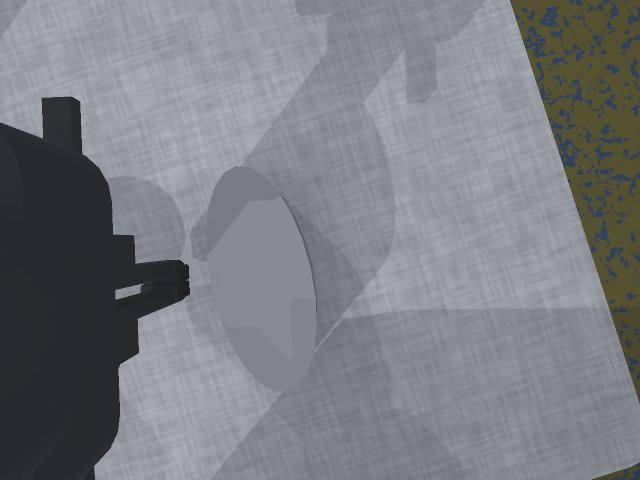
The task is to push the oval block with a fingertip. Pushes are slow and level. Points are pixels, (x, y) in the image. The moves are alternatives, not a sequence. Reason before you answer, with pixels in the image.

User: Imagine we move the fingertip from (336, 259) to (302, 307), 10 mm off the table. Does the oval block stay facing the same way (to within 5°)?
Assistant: Center of mass: (266, 275)
Looking along the push, its line passes 24 mm left of the center of mass.
Pushing on the left turns it clockwise.
Answer: No.

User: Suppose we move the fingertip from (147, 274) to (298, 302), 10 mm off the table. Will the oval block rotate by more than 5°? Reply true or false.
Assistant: Center of mass: (266, 275)
Looking along the push, its line passes 11 mm right of the center of mass.
Pushing on the right turns it counterclockwise.
Answer: true

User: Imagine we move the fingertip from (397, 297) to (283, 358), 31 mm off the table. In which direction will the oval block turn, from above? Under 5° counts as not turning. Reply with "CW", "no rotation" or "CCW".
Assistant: Center of mass: (266, 275)
Looking along the push, its line passes 38 mm left of the center of mass.
Pushing on the left turns it clockwise.
Answer: CW

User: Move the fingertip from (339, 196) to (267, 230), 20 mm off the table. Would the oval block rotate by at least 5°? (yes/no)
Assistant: Center of mass: (266, 275)
Looking along the push, its line passes 20 mm right of the center of mass.
Pushing on the right turns it counterclockwise.
Answer: yes

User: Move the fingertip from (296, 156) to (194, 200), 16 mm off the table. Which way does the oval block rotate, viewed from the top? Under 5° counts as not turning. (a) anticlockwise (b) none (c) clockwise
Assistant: Center of mass: (266, 275)
Looking along the push, its line passes 49 mm right of the center of mass.
Pushing on the right turns it counterclockwise.
Answer: a

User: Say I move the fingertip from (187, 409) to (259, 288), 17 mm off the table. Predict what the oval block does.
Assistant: Center of mass: (266, 275)
The line of the push goes through the center of mass.
The fingertip meets that side 36° from head-on, so it slides along it, and the force ends up right of the center of mass.
That turns it counterclockwise.
Answer: It slides, and turns counterclockwise by about 10° (seen from above).

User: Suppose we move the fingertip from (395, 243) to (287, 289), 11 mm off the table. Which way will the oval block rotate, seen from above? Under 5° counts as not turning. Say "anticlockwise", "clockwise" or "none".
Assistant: Center of mass: (266, 275)
Looking along the push, its line passes 11 mm left of the center of mass.
Pushing on the left turns it clockwise.
Answer: clockwise

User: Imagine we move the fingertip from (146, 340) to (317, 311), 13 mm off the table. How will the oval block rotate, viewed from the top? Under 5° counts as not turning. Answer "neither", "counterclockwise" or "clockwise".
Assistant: Center of mass: (266, 275)
Looking along the push, its line passes 22 mm right of the center of mass.
Pushing on the right turns it counterclockwise.
Answer: counterclockwise
